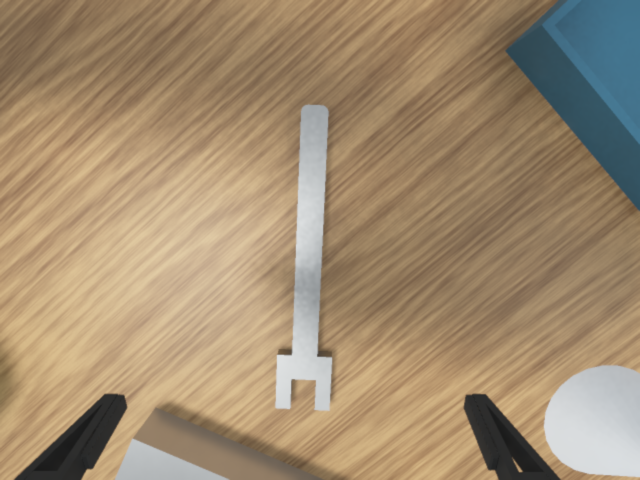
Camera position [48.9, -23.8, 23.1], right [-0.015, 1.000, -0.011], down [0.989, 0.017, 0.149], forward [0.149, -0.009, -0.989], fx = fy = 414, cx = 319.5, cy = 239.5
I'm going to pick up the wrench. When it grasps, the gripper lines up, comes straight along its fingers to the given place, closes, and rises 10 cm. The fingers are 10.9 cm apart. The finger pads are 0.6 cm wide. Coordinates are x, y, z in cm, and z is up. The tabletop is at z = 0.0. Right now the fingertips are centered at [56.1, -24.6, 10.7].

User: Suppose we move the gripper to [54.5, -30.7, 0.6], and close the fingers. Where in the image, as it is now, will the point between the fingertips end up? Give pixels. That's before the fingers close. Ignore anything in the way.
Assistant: [199, 276]

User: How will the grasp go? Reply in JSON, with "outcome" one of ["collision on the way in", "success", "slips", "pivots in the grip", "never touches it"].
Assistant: {"outcome": "collision on the way in"}

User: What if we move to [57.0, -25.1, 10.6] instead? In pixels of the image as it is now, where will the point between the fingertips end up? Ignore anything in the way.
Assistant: [278, 427]

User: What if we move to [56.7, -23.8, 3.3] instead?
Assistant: [321, 335]
